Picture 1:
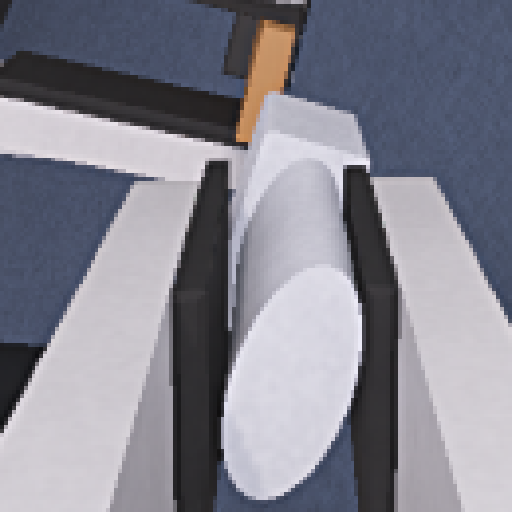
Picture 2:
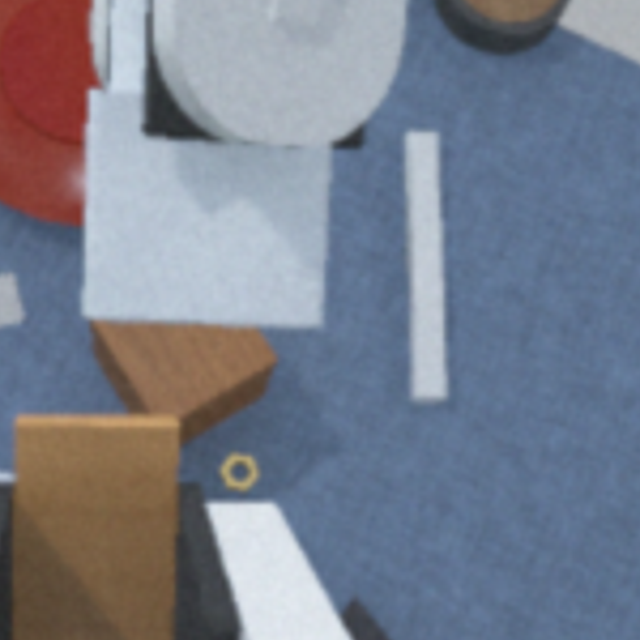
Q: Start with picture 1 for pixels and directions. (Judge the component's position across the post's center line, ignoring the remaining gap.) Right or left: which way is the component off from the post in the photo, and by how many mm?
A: Right, 1.8 mm

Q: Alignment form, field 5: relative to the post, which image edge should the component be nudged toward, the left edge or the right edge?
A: Left edge

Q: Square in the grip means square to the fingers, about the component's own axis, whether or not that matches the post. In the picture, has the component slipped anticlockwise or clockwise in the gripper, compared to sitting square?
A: clockwise

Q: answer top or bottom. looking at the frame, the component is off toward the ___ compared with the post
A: bottom

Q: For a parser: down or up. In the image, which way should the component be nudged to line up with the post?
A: up

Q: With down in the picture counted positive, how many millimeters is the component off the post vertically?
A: 8.5 mm

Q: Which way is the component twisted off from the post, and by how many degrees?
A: Clockwise, 4°

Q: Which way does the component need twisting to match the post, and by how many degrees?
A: Counterclockwise, 4°
